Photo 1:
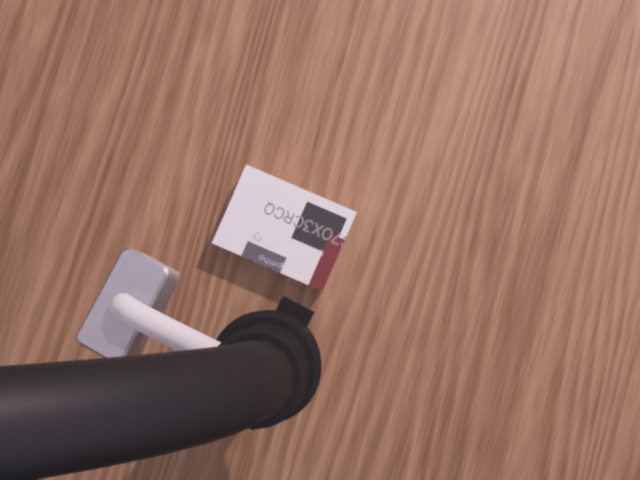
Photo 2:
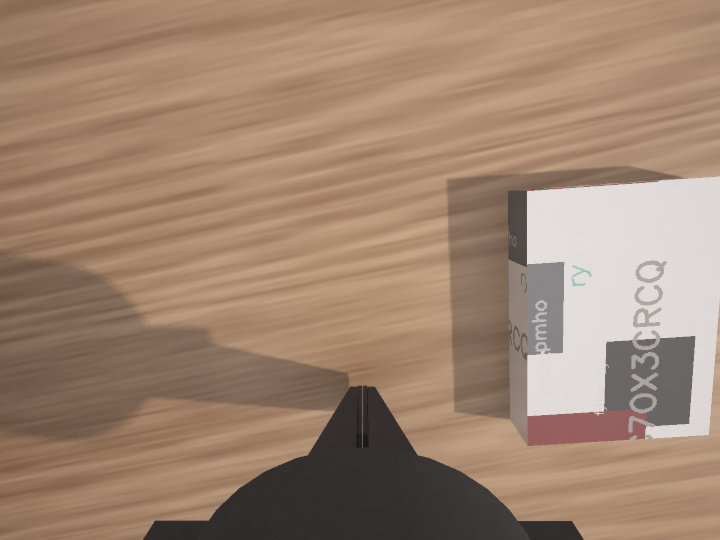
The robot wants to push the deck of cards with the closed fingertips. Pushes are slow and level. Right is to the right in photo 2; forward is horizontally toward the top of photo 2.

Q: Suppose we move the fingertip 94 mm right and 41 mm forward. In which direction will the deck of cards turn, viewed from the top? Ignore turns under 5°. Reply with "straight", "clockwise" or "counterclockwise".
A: straight
